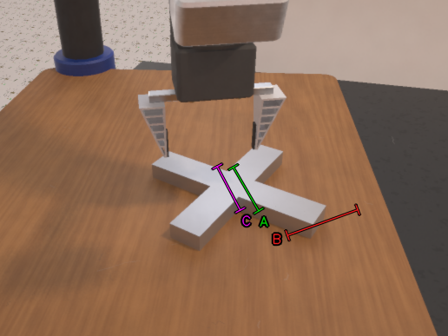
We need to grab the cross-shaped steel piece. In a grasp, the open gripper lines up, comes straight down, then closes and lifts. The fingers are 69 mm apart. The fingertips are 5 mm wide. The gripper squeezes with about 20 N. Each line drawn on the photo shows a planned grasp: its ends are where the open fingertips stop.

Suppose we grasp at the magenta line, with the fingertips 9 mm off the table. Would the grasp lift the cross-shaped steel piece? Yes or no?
Yes
